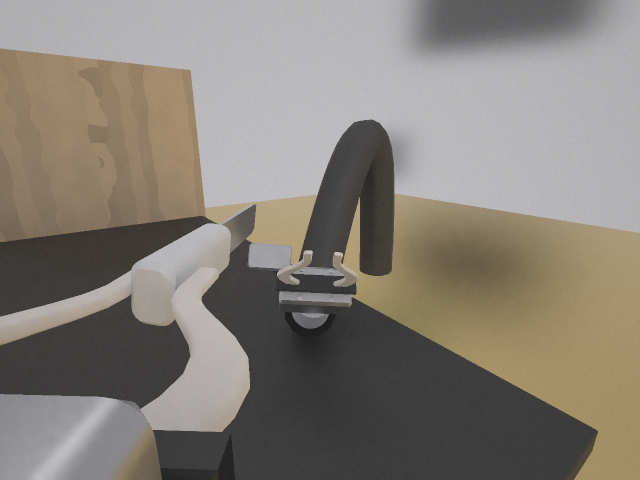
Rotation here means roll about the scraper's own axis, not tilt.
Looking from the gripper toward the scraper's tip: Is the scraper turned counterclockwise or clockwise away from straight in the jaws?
Clockwise
